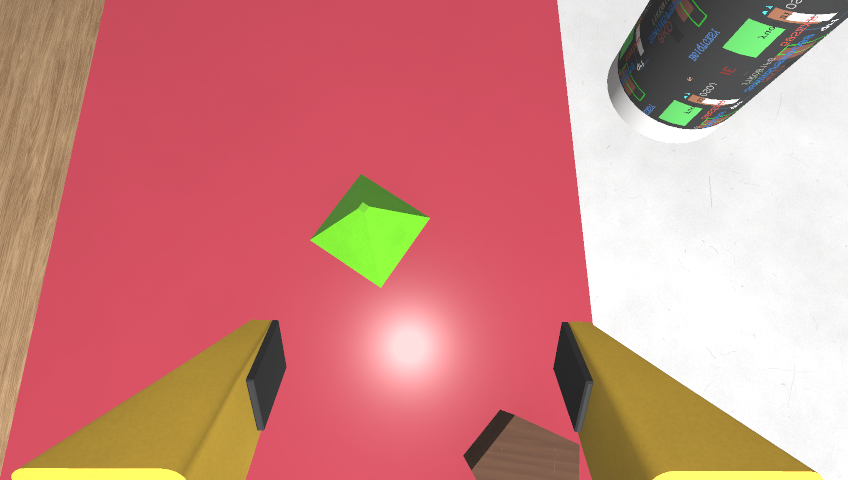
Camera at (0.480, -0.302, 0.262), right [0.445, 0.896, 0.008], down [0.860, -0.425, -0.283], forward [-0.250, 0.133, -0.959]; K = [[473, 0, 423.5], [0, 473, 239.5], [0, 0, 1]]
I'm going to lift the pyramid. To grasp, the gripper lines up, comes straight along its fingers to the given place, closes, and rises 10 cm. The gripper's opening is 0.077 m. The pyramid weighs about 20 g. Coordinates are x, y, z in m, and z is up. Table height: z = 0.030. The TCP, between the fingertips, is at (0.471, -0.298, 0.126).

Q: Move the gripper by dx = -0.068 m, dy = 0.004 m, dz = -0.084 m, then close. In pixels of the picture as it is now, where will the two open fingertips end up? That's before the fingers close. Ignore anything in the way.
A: (286, 224) and (444, 226)

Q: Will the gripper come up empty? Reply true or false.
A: true

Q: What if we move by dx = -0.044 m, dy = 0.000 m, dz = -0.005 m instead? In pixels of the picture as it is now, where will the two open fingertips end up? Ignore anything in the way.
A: (236, 217) and (480, 218)

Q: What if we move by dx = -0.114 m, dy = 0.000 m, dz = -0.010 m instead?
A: (173, 55) and (386, 57)
